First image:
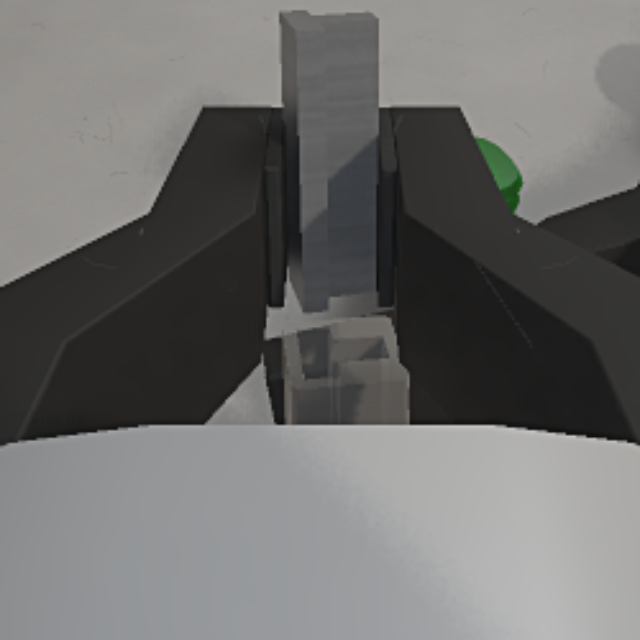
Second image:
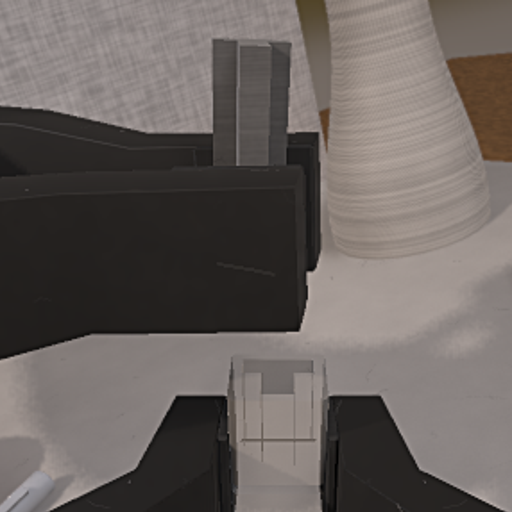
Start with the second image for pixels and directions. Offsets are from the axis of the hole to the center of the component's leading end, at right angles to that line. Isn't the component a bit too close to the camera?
No
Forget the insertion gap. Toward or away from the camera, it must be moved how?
Toward the camera
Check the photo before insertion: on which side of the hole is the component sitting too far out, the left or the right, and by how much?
The left, 4.2 mm
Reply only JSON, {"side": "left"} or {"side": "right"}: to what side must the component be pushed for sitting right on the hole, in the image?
{"side": "right"}
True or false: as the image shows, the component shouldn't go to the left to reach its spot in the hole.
True
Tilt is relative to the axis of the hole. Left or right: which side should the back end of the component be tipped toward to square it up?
Left
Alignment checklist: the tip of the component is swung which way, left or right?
left
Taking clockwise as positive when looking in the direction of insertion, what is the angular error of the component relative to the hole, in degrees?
-6°
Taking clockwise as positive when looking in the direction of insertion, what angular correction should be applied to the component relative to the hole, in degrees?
6°
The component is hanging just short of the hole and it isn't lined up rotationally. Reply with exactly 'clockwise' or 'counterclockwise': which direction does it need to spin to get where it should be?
clockwise
